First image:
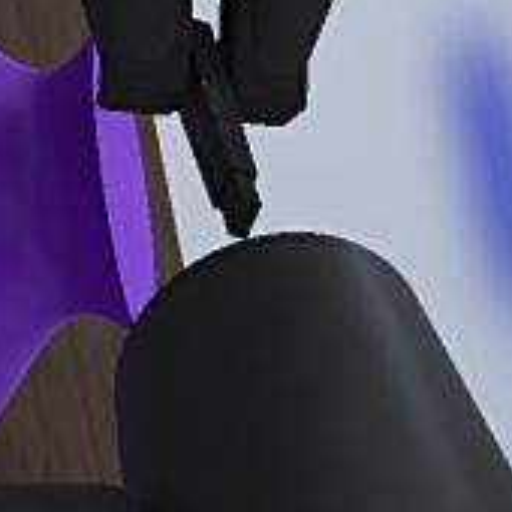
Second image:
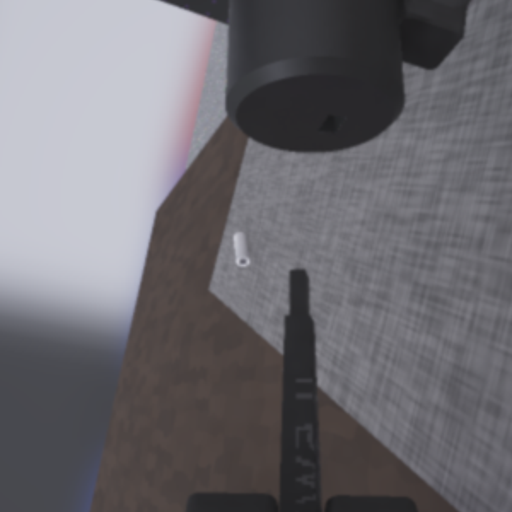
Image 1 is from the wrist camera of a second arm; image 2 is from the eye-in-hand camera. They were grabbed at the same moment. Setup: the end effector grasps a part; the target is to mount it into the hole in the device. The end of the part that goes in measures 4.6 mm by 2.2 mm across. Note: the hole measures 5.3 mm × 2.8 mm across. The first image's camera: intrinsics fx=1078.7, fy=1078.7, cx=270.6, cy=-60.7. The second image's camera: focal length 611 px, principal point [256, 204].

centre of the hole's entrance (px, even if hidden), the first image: [235, 378]
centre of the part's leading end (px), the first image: [245, 221]
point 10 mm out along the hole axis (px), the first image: [217, 308]
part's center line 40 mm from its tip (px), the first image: [195, 73]
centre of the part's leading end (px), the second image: [299, 273]
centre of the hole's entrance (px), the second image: [331, 124]
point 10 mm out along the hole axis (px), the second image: [333, 183]
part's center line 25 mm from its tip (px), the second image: [301, 467]
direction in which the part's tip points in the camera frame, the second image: [0.02, -0.93, 0.36]
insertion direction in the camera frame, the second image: [0.02, -0.93, 0.36]
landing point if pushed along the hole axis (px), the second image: [298, 120]
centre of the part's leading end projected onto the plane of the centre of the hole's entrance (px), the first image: [296, 368]
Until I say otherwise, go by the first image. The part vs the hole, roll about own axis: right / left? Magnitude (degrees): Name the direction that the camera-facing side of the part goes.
right, 23°
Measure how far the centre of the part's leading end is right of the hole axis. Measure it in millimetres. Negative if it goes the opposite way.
5.3
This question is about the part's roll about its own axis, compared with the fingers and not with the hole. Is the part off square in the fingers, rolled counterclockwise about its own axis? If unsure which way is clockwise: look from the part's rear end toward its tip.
yes
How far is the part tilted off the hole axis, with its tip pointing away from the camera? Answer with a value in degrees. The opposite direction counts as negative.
0
